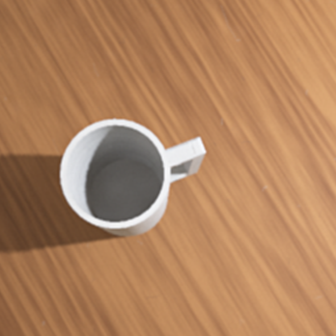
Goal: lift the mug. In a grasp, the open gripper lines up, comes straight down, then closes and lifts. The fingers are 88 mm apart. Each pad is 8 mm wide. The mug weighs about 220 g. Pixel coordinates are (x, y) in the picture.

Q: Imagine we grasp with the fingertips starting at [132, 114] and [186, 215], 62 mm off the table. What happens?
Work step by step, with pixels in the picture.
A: Way in: clear.
The fingers overlap it by 37 mm from their tips.
Width at the pads: 39 mm
Once gripped, the pads press on it head-on.
Weight: about 220 g
Center of mass: [130, 185], 27 mm horizontally from the middle of where it's gripped
The pads can hold that.
Answer: It's held firmly, and lifts cleanly.
